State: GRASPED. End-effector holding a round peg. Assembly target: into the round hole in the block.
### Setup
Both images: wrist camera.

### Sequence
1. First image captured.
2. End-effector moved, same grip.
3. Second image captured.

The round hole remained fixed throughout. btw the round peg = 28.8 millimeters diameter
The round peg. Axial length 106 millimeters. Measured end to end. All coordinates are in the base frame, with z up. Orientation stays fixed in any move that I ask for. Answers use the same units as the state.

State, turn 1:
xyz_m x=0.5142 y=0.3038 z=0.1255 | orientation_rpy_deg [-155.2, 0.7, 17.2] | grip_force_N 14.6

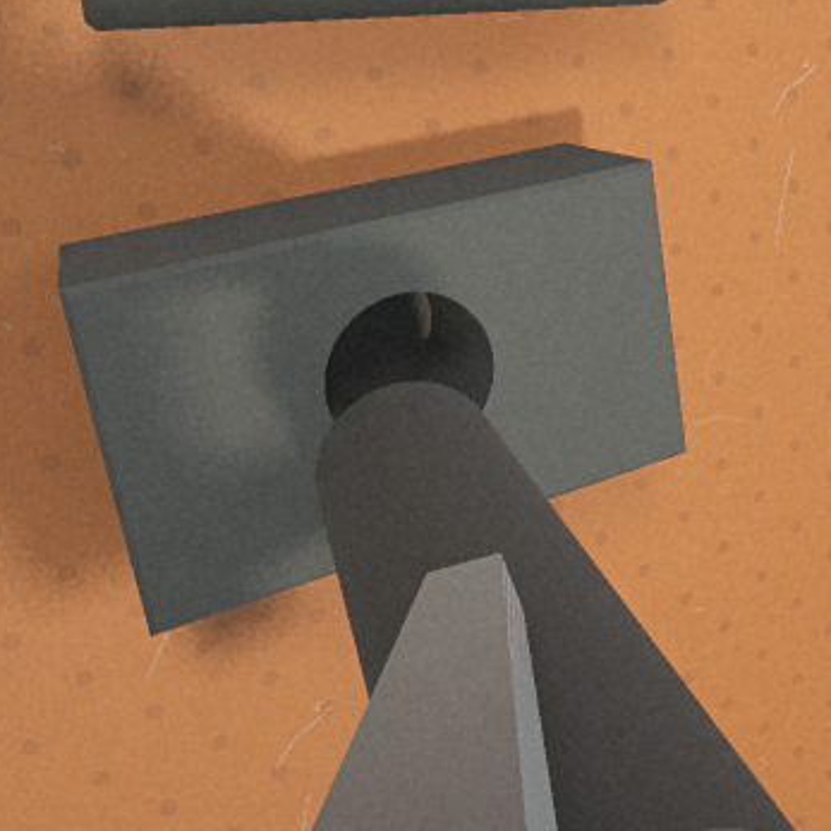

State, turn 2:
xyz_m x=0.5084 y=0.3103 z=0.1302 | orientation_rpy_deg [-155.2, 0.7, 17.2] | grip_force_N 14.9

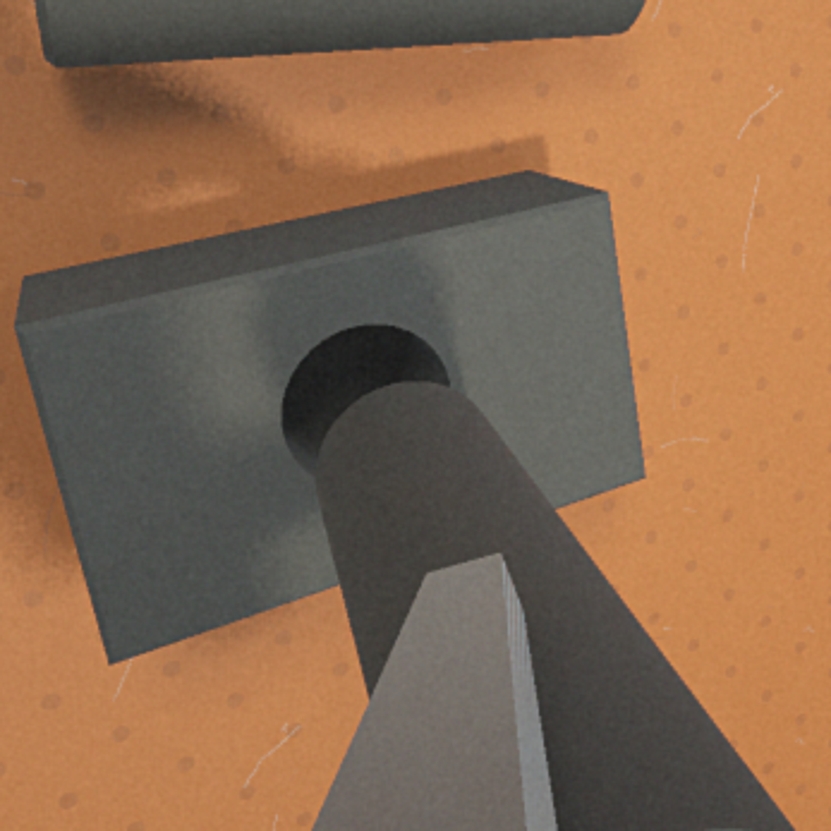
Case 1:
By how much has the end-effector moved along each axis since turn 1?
x=-0.0058 y=0.0065 z=0.0047
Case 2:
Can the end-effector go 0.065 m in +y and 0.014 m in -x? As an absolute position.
x=0.4944 y=0.3753 z=0.1302
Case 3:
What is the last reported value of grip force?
14.9 N
